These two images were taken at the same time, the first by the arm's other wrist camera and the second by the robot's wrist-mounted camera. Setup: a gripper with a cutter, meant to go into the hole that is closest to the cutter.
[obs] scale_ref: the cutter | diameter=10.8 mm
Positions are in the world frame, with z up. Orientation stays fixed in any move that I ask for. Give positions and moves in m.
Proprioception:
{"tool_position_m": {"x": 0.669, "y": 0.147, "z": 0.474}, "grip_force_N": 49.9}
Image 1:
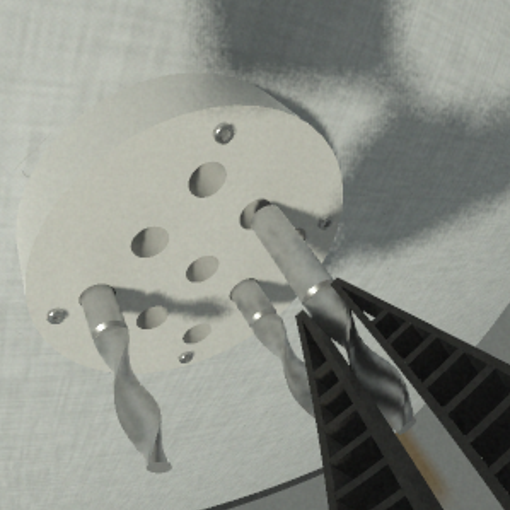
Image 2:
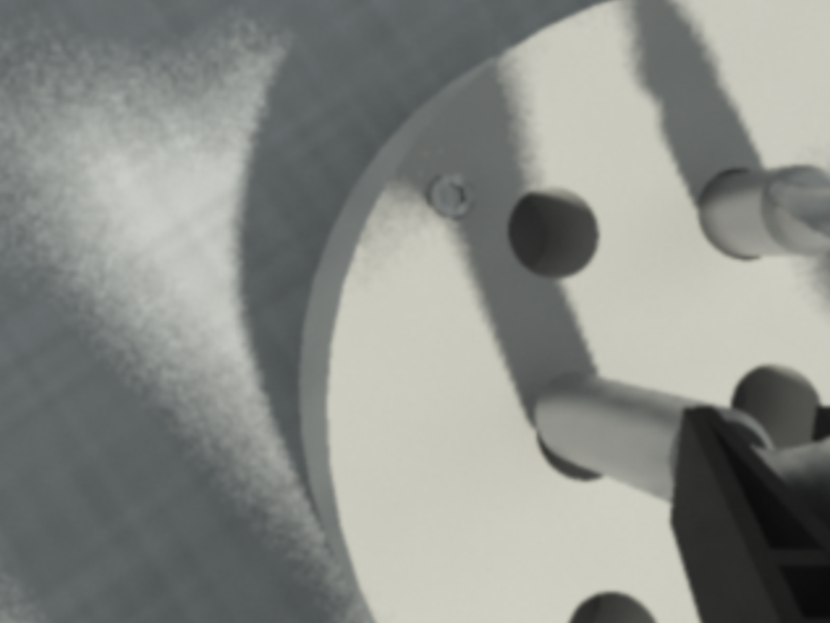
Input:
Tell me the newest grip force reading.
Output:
49.9 N
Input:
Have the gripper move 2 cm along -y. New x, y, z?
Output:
{"x": 0.669, "y": 0.127, "z": 0.474}
